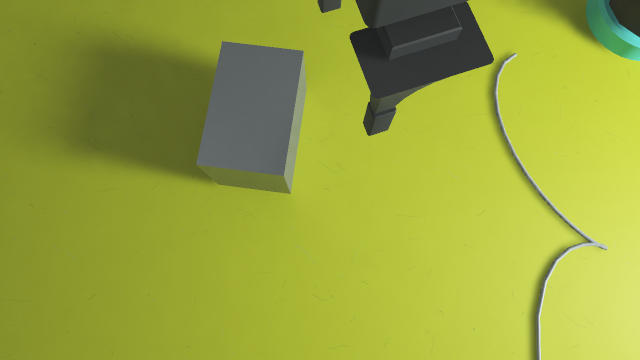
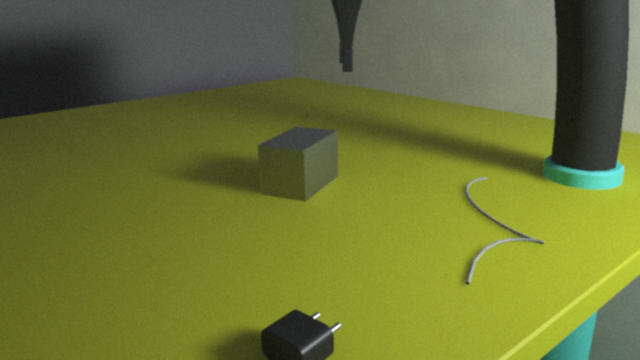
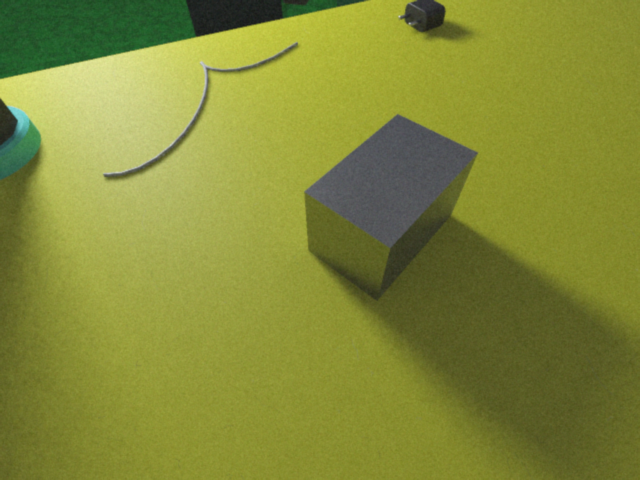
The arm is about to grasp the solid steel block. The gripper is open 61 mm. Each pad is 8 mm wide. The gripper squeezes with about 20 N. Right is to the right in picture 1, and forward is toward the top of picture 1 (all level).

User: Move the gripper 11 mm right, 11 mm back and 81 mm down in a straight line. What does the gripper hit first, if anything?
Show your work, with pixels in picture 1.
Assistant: Path of the gripper's tip: [351, 62] to [359, 138]
Height above the table: 150 mm to 70 mm
Nothing is in the way.
Answer: Nothing
